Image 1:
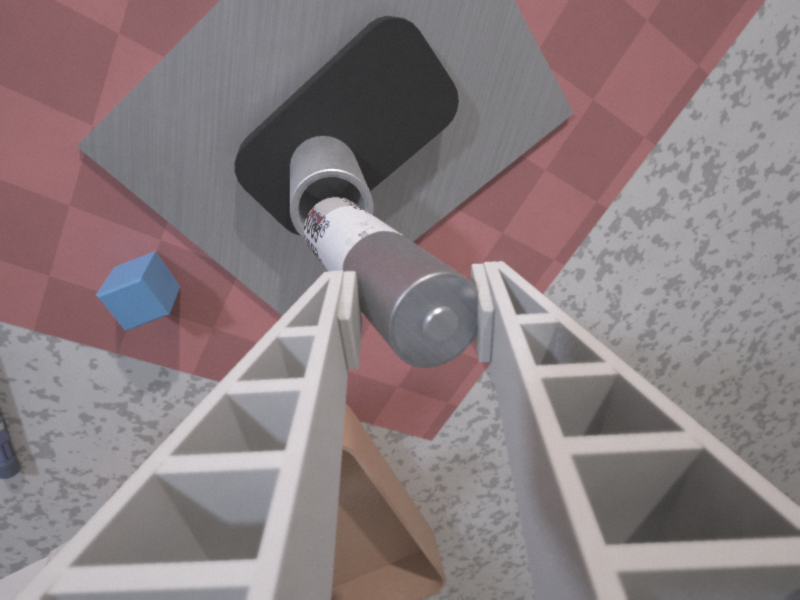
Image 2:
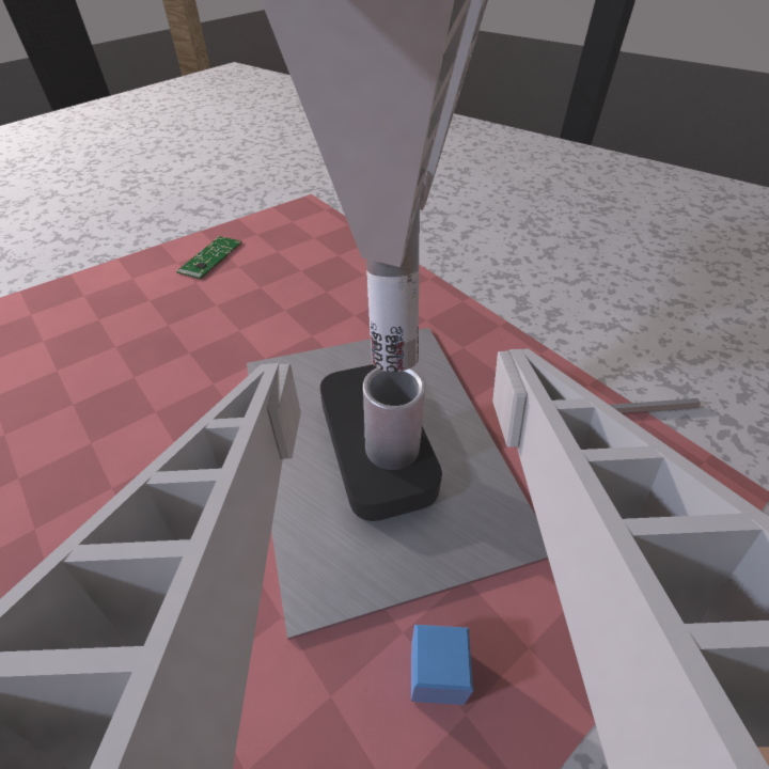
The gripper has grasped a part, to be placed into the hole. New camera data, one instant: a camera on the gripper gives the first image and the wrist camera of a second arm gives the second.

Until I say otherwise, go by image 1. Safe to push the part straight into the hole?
No. Tilt the part's tail end 13 deg left and 6 deg farther from the camera, pivoting on its tip. Then guide it straight in.
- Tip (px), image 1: (335, 229)
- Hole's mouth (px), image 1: (332, 210)
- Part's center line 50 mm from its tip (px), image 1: (404, 291)
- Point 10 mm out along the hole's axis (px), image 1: (334, 222)
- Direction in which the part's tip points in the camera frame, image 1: [-0.39, -0.37, 0.84]
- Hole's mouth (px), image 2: (394, 385)
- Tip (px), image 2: (394, 360)
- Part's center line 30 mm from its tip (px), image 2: (393, 287)
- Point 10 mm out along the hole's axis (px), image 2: (394, 368)
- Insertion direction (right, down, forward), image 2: [0.00, 0.68, 0.73]
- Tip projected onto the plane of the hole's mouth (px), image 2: (394, 385)
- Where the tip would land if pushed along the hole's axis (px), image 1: (331, 210)

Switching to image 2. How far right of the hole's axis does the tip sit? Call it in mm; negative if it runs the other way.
0

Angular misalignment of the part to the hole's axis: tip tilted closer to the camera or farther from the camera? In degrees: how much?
Closer, 14 deg

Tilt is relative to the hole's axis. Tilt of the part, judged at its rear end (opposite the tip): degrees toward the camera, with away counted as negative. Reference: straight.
-14°
